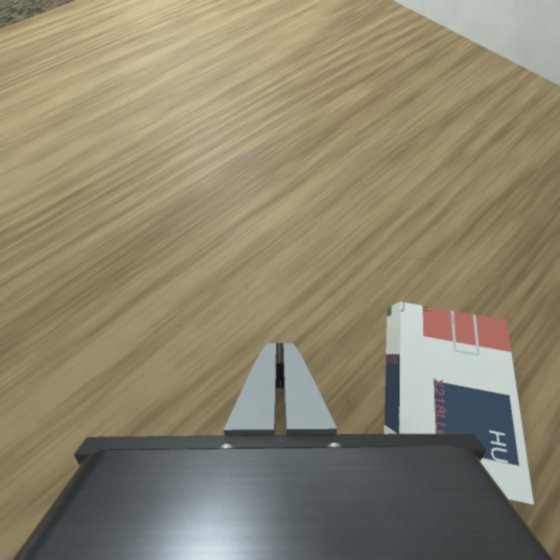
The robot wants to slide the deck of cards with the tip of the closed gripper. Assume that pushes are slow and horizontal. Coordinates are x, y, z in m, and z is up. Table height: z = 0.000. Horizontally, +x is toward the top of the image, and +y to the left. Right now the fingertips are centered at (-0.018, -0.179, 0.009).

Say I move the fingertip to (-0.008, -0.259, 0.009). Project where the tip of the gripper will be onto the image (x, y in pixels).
(416, 337)

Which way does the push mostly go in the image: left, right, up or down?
right

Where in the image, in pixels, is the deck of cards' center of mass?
(446, 387)

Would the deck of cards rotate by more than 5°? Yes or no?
Yes

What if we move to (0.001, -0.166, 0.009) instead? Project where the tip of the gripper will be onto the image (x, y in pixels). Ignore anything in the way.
(258, 321)

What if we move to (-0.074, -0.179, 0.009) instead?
(279, 477)
